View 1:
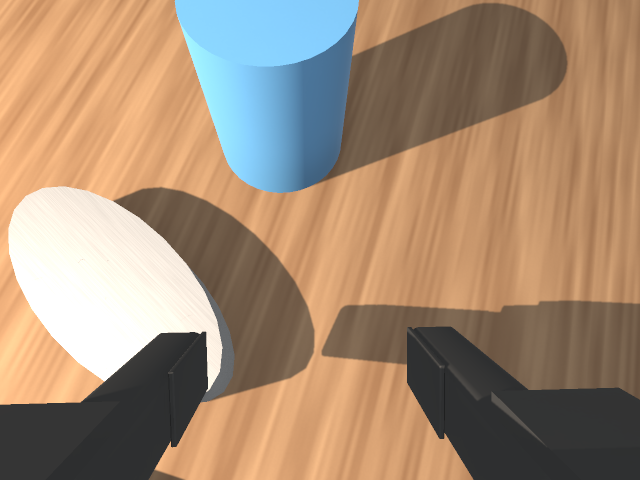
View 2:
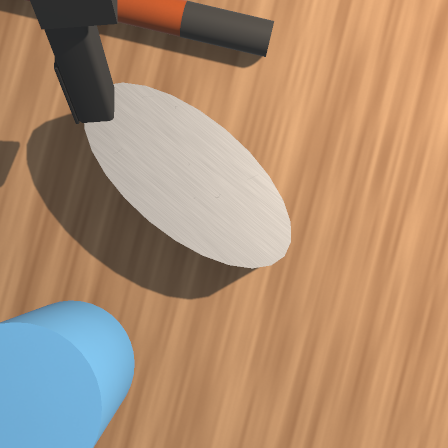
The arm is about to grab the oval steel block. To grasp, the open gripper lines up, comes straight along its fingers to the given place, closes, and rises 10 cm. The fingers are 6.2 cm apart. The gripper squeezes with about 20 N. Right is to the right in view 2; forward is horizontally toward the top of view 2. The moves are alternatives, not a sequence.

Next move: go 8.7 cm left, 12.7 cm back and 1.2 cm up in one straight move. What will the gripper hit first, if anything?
Nothing

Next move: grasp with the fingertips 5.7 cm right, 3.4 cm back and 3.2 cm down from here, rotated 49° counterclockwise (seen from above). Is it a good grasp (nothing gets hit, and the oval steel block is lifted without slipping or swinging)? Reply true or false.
false

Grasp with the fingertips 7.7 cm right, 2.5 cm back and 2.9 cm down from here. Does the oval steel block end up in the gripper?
No.

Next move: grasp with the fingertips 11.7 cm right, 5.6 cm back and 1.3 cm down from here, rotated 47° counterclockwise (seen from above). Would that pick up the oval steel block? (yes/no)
no

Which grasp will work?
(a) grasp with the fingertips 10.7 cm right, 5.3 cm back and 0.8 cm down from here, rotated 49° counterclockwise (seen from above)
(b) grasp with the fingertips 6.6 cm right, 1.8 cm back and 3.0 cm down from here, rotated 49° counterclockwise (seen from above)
(b)

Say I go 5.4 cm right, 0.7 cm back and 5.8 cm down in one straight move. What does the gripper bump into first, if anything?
The oval steel block

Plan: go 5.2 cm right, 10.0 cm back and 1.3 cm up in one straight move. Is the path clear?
No.
